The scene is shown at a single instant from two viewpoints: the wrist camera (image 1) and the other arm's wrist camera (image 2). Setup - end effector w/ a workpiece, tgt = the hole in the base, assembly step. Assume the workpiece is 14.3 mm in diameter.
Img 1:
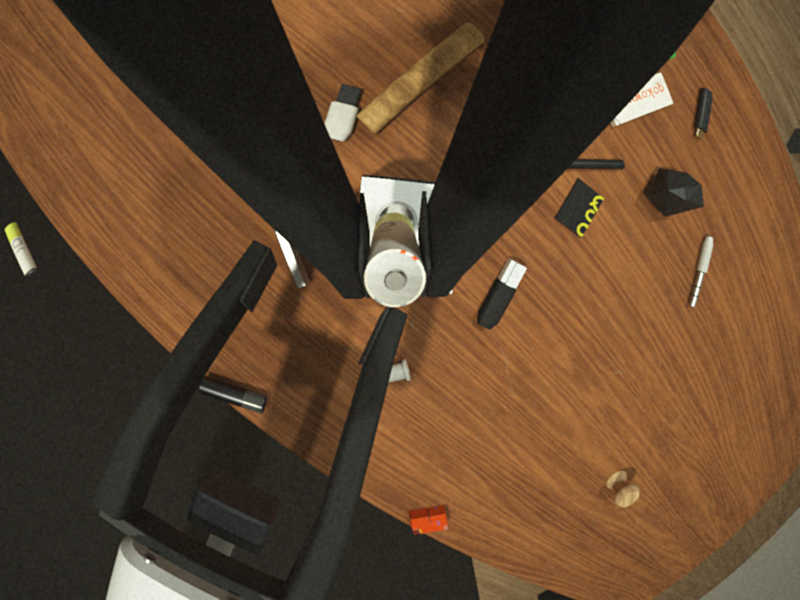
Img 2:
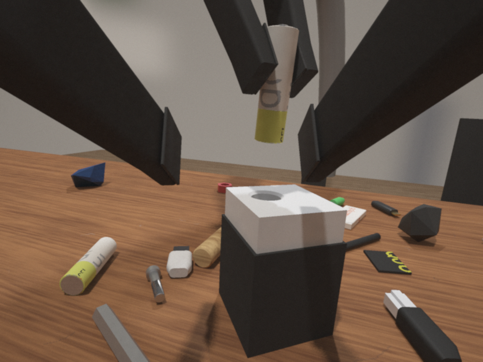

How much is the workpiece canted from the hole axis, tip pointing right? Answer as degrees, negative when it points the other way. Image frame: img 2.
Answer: -3
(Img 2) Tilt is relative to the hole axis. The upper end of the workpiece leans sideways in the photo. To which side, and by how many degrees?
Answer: Right, 3°
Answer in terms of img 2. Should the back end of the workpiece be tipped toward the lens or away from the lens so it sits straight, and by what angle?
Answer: Away from the lens, 5°
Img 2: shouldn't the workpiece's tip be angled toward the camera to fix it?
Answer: yes
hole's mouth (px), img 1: [396, 222]
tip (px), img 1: [393, 231]
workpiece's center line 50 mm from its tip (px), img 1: [395, 279]
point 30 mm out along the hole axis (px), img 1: [397, 231]
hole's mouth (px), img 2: [266, 195]
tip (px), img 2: [268, 140]
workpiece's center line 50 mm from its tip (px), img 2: [282, 28]
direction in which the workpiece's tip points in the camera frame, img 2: [-0.09, 0.94, 0.32]
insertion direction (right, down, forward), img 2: [-0.05, 0.97, 0.24]
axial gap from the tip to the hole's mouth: 28.5 mm
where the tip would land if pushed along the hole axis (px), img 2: [264, 195]
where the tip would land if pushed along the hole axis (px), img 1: [393, 223]
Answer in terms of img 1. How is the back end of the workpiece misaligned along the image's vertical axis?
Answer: Tilted down
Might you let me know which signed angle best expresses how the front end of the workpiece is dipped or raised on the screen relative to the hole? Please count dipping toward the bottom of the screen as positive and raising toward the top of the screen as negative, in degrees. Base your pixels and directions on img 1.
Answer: -6°
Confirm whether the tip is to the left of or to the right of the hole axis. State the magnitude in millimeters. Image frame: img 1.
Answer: left, 1.3 mm
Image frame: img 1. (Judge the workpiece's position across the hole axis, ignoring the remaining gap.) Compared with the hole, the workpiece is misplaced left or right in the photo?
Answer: Left
